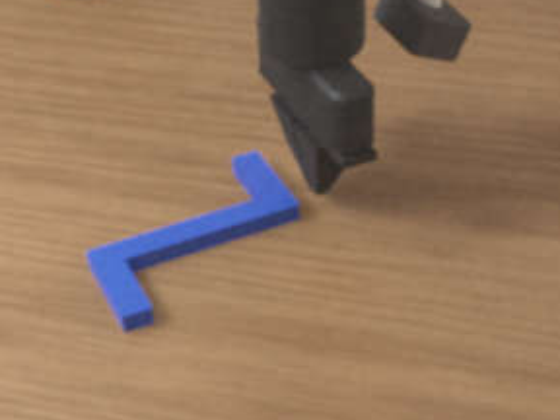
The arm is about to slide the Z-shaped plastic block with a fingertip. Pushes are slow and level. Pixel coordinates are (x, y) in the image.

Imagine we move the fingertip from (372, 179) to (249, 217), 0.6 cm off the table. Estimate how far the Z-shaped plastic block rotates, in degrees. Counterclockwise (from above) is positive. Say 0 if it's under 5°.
0
